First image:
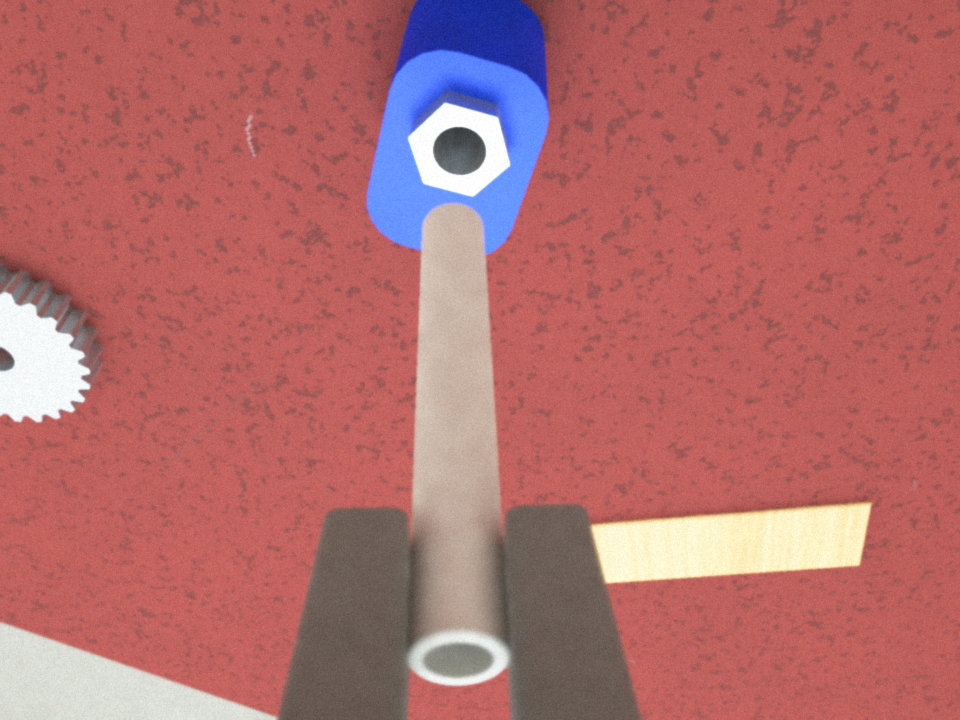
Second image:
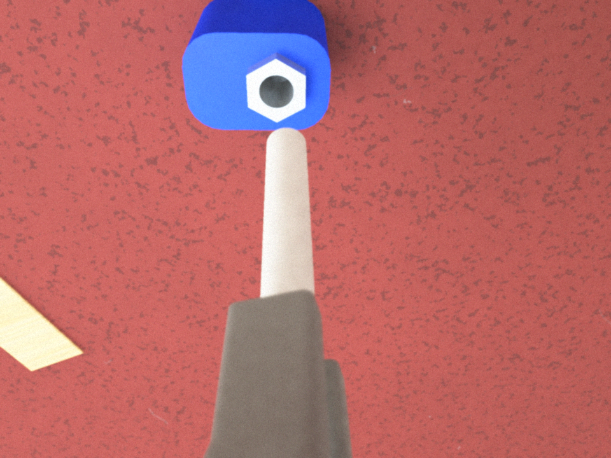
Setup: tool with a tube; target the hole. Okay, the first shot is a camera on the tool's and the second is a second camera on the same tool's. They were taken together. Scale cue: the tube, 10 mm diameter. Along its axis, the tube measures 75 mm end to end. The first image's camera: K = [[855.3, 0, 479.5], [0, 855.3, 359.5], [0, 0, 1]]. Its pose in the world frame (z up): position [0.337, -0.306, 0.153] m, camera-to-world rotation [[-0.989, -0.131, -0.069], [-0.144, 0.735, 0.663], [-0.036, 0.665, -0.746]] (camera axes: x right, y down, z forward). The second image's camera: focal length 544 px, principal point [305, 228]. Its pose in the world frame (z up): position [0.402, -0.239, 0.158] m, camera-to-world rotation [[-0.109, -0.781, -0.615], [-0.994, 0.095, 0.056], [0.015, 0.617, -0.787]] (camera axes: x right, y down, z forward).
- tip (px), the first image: [453, 229]
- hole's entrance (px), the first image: [459, 151]
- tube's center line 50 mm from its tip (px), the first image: [456, 462]
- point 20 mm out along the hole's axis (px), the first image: [453, 206]
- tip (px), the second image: [286, 144]
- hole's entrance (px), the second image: [276, 91]
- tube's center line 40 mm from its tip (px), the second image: [287, 255]
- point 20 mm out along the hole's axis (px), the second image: [274, 122]
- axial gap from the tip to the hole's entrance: 32.4 mm
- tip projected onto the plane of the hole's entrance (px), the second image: [287, 91]
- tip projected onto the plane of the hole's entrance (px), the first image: [463, 135]

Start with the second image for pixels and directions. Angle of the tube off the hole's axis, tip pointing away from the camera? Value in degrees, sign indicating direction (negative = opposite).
-4

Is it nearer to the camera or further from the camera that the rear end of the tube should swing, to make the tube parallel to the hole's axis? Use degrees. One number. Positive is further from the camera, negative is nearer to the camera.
-4

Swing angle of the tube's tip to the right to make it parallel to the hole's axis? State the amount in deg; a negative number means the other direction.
1

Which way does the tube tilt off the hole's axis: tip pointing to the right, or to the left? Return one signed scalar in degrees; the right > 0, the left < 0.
-1

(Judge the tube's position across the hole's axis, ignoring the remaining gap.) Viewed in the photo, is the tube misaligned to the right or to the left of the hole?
Right

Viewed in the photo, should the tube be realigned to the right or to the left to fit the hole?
Left
